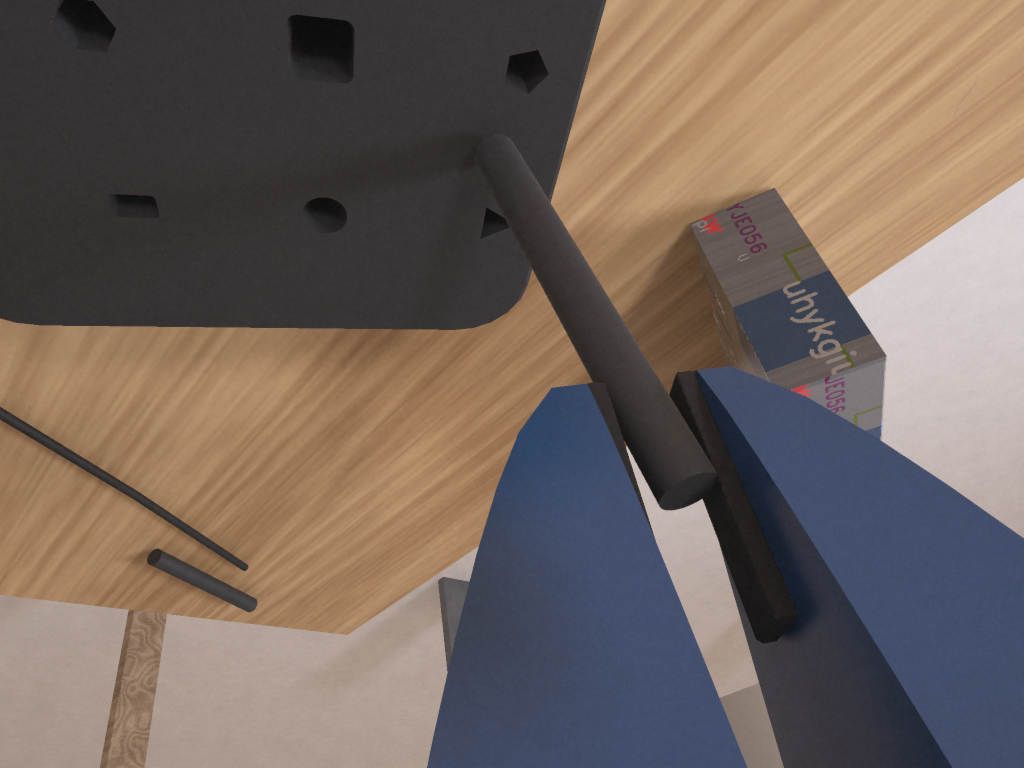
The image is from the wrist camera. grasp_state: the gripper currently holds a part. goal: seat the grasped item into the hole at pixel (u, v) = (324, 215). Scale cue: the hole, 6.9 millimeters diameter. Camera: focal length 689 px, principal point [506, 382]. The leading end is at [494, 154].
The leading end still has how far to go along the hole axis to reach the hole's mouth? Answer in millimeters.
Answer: 2.4 mm
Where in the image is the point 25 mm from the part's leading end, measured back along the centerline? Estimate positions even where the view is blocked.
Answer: [556, 260]
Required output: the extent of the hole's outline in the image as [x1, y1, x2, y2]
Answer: [302, 197, 347, 233]
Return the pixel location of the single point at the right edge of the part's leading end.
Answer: [515, 150]
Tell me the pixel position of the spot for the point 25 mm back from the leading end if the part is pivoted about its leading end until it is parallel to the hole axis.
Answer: [524, 267]
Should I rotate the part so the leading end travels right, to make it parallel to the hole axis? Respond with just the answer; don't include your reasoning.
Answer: Yes
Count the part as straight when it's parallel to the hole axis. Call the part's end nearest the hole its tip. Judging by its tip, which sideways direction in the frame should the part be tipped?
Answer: Right
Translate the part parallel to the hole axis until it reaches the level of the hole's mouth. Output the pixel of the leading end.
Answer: [492, 145]
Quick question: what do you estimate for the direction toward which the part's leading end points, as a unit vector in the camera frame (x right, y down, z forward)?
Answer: [-0.32, -0.74, 0.60]
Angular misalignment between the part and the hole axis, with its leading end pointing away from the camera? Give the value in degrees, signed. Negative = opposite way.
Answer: 0.7
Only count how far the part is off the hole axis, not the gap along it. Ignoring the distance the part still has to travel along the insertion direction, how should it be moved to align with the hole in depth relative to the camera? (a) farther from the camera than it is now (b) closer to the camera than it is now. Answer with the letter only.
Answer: a
